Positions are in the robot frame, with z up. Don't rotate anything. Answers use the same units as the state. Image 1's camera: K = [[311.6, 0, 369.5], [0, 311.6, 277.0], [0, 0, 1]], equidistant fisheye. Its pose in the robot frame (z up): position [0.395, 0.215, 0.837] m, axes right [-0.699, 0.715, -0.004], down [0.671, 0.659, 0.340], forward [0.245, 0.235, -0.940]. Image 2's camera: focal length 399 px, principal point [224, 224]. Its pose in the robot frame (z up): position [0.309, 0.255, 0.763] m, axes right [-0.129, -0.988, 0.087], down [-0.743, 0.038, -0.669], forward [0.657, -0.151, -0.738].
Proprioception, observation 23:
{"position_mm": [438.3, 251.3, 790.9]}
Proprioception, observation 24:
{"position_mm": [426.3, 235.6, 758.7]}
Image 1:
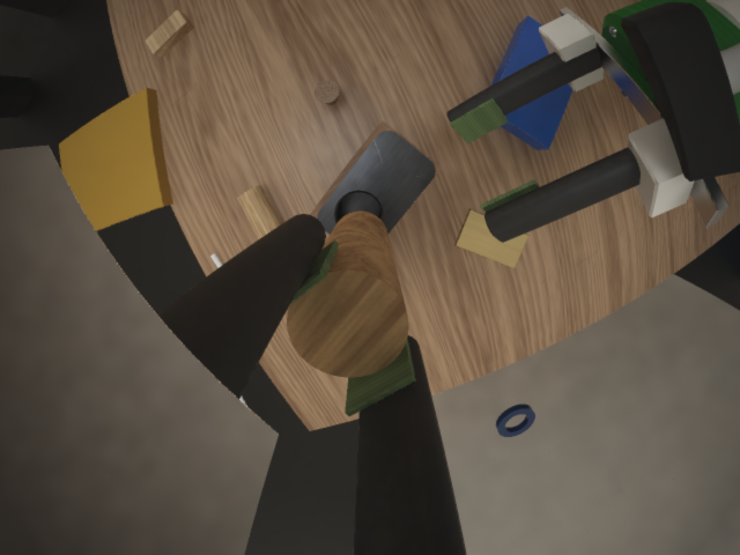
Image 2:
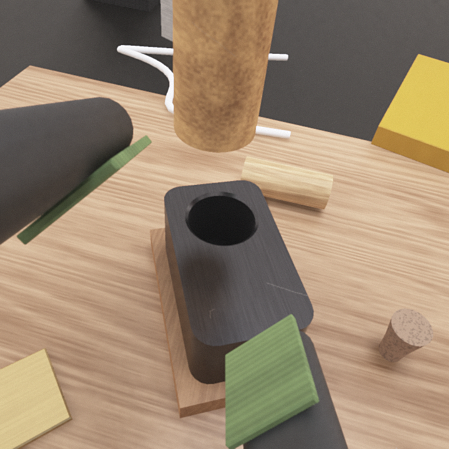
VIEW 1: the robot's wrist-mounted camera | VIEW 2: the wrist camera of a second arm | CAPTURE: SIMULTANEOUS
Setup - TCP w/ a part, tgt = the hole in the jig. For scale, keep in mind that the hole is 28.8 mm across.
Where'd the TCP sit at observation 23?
[438.3, 251.3, 790.9]
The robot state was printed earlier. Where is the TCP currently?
[426.3, 235.6, 758.7]
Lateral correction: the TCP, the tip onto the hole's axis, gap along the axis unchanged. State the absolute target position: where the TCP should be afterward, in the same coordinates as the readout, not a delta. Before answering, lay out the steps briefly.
Now at [426.3, 235.6, 758.7]
Move by [-2.6, -5.8, 0.0]
x: 426.3 - 2.6 = 423.7
y: 235.6 - 5.8 = 229.8
z: 758.7 + 0.0 = 758.7
Answer: [423.7, 229.8, 758.7]
